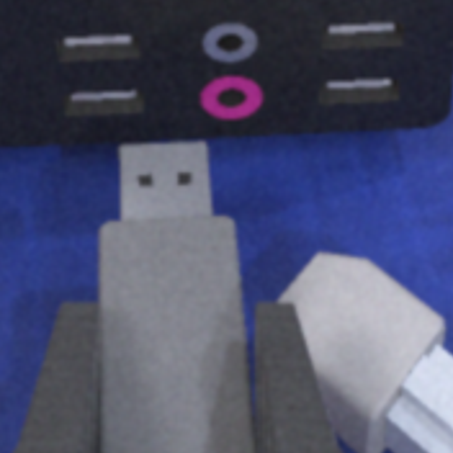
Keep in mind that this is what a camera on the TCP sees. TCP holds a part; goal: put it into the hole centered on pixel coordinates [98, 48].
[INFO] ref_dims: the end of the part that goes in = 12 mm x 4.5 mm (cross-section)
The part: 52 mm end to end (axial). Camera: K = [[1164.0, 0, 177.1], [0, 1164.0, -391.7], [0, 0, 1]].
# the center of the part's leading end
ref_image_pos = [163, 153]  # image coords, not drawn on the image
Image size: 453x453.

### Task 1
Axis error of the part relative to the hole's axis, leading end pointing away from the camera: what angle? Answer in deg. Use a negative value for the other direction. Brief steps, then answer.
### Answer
If it were straight, the part would be seen about 54° from end-on
It's seen about 54° from end-on
Its tail end leans 54 - 54 = 0°
Answer: 0

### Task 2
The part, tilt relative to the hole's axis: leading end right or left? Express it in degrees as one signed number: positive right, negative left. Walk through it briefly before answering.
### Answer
Leading end at [163, 153]
30 mm back along its center line: [173, 379]
If it were straight, that would be at [166, 379]
The difference has a component of 7.7 px right
At about 8.51 px/mm, that's 7.7 / 8.51 = 0.9 mm
Its tail end leans asin(0.9 / 30) = 2° that way, so its leading end points left
Answer: -2

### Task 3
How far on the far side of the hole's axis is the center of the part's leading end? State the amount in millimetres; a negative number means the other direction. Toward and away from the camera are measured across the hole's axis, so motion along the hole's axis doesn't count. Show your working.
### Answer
Leading end at [163, 153], hole at [98, 48]
Gap along the axis ≈ 13.6 mm
Pushed straight in, it lands at [162, 73]
Its miss has a component of 24.1 px away from the camera
Scale that way ≈ 4.65 px/mm
Offset = 24.1 / 4.65 = 5.2 mm
Answer: 5.2

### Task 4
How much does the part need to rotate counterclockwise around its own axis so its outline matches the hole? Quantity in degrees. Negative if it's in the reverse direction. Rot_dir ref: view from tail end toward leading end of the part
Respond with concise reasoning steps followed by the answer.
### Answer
Across its leading end, its midline runs from [120, 155] to [206, 151]
Matched to the hole, that would run from [120, 156] to [206, 150]
So it's rolled about 2° clockwise
Answer: 2

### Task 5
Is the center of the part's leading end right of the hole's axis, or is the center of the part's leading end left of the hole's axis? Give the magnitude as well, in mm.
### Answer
right, 9.7 mm

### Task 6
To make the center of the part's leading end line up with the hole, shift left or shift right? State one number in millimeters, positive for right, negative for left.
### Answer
-9.7
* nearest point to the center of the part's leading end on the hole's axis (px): [94, 128]
